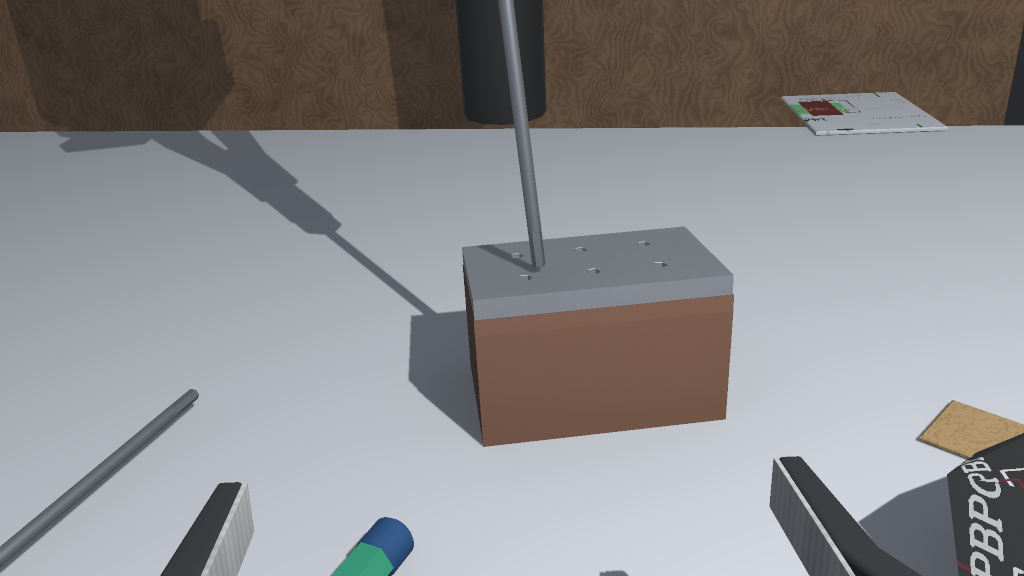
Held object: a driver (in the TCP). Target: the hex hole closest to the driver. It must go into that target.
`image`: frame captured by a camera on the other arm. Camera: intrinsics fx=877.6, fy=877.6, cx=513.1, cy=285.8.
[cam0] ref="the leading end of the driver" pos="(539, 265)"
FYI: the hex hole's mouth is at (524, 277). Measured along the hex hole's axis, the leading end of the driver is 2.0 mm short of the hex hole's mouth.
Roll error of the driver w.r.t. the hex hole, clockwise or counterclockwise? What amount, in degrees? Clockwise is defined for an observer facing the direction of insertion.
Unclear from this view: somewhere between 11 degrees clockwise and 23 degrees counterclockwise. A closer look or another angle would help.
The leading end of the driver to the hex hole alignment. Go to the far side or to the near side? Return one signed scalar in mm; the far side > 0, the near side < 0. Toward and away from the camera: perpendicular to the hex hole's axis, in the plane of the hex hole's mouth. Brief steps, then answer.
Tip at (539, 265), hex hole at (524, 277)
Gap along the axis ≈ 2.0 mm
Pushed straight in, it lands at (539, 272)
Its miss has a component of 4.1 px to the far side
Scale that way ≈ 1.33 px/mm
Offset = 4.1 / 1.33 = 3.1 mm
So: -3.1
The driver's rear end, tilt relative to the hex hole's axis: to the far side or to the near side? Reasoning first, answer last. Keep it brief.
If it were straight, the driver would be seen about 70° from end-on
It's seen about 72° from end-on
Its rear end leans 72 - 70 = 2° to the far side, so its tip points to the near side
So: Far side
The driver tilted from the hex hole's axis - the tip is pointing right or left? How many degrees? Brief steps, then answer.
Tip at (539, 265)
50 mm back along its center line: (515, 77)
If it were straight, that would be at (529, 76)
The difference has a component of 14.4 px left
At about 4.02 px/mm, that's 14.4 / 4.02 = 3.6 mm
Its rear end leans asin(3.6 / 50) = 4° that way, so its tip points right
So: 4 degrees right
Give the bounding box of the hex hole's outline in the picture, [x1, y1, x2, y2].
[517, 275, 532, 280]
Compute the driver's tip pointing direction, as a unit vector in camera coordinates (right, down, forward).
[0.13, 0.94, 0.33]
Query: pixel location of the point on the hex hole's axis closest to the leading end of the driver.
(524, 270)
